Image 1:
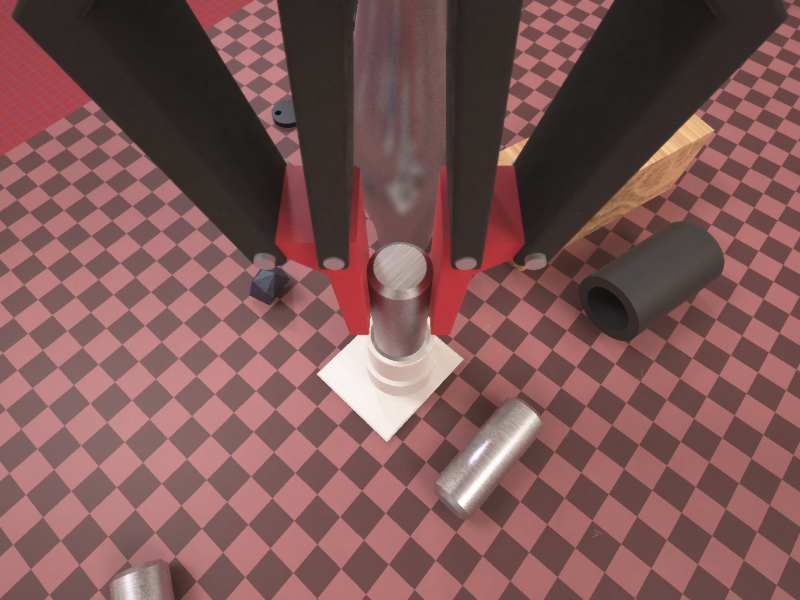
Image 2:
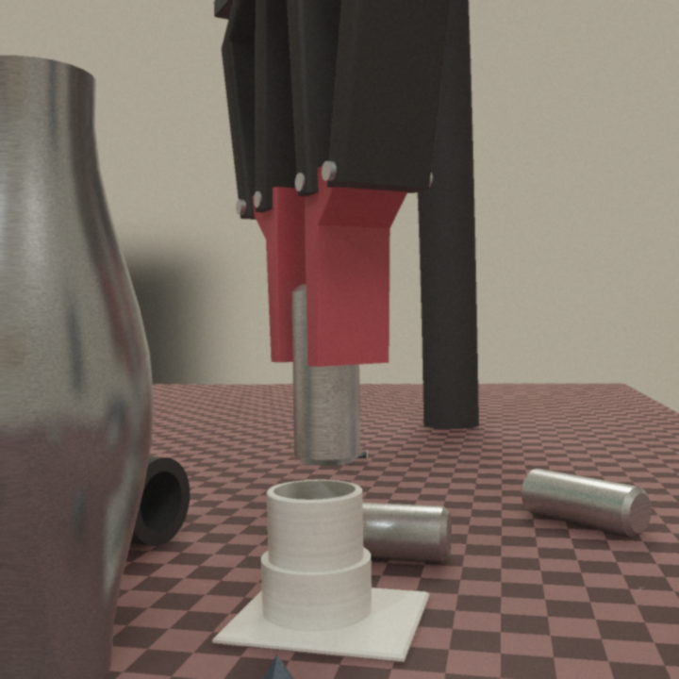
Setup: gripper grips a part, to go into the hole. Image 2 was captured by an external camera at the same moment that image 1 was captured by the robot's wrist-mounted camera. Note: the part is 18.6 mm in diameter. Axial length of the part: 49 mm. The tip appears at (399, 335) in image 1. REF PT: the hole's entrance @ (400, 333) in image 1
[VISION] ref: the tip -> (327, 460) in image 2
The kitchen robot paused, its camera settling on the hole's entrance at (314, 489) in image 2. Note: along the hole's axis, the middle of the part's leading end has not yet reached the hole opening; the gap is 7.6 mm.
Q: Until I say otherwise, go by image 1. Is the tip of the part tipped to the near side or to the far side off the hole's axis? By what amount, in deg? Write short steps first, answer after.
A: If it were straight, the part would be seen about 23° from end-on
It's seen about 22° from end-on
Its upper end leans 23 - 22 = 1° to the near side, so its tip points to the far side
So: Far side, 1°
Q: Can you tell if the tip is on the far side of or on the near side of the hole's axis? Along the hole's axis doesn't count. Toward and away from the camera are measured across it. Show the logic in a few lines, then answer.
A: Image 1: tip at (399, 335), hole at (400, 333)
Image 2: tip at (327, 460), hole at (314, 489)
Let g be the gap along the axis, d the offset away from image 1's camera, and s the offset to the right in image 1
s ≈ -0.2 mm
In image 1 it looks -0.8 mm out along the axis: 0.4 g + 0.92 d = -0.8
In image 2 it looks 7.8 mm out along the axis: 0.97 g - 0.1 d + 0.2 s = 7.8
Solving: g = 7.6 mm, d = -4.2 mm
So: Near side
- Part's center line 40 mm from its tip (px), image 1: (400, 282)
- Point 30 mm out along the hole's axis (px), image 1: (400, 296)
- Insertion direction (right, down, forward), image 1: [0.00, 0.46, 0.89]
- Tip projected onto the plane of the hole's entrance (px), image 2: (327, 487)
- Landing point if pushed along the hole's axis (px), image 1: (399, 343)
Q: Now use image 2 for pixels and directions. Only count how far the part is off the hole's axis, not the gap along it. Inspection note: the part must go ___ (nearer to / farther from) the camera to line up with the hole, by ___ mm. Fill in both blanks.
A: Nearer to, 1.7 mm
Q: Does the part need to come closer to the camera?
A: Yes.
